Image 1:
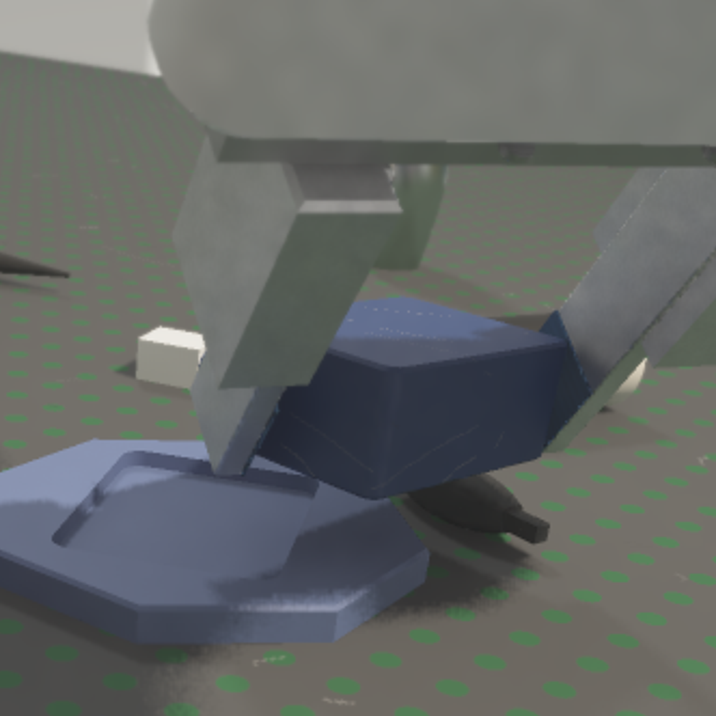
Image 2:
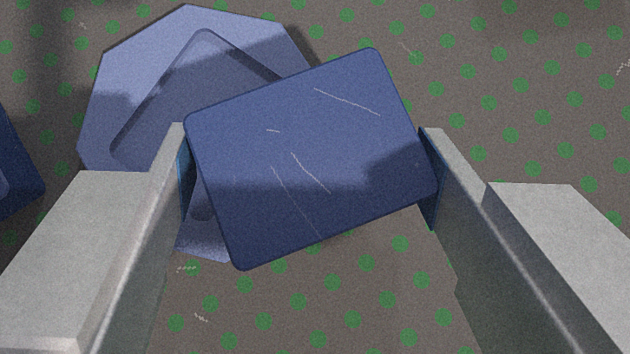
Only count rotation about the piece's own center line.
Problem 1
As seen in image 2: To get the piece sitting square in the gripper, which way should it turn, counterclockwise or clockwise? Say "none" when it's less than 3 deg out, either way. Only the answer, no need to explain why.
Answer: clockwise

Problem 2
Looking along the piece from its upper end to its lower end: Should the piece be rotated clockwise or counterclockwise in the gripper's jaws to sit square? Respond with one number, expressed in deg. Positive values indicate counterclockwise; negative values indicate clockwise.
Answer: -23

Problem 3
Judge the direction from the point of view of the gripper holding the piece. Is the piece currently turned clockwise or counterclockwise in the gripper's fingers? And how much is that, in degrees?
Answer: counterclockwise, 23 deg

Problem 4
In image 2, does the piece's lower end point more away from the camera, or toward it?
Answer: away
